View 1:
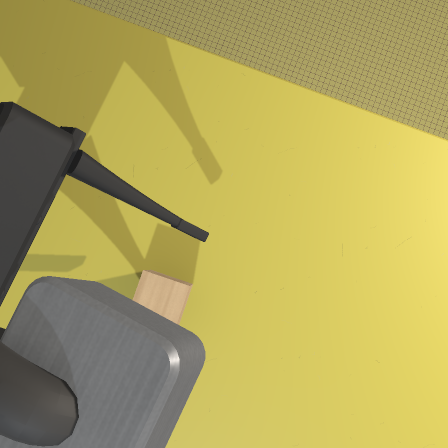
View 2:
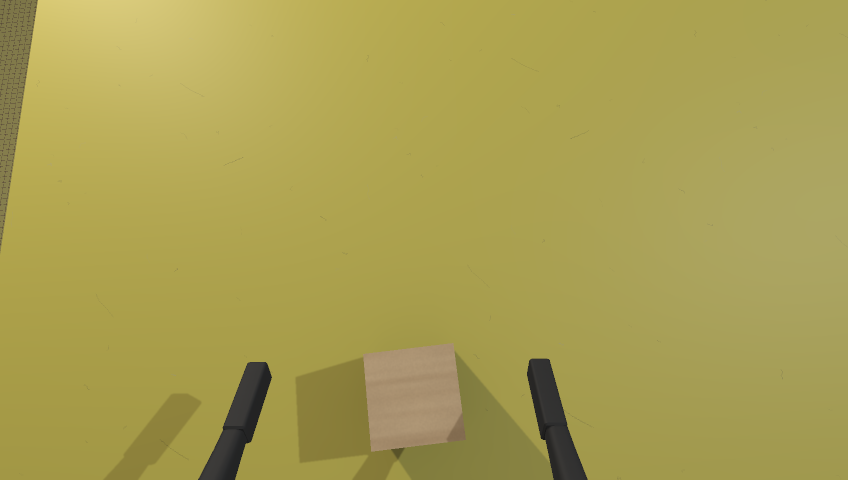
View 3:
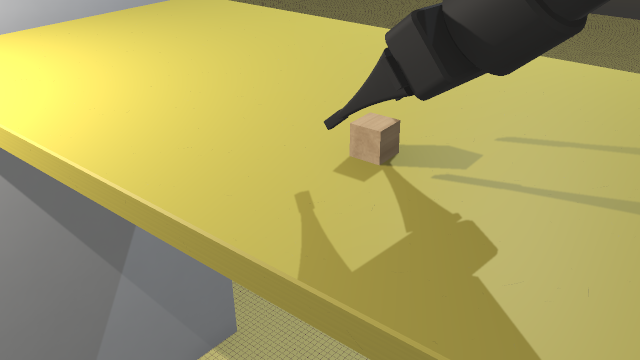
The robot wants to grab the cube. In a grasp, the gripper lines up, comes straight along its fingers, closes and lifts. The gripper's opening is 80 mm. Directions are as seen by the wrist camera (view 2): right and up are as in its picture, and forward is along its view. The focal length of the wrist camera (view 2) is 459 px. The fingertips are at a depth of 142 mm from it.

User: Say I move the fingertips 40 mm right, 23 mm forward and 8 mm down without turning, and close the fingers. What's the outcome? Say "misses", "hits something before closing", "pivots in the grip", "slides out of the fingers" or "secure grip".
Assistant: hits something before closing
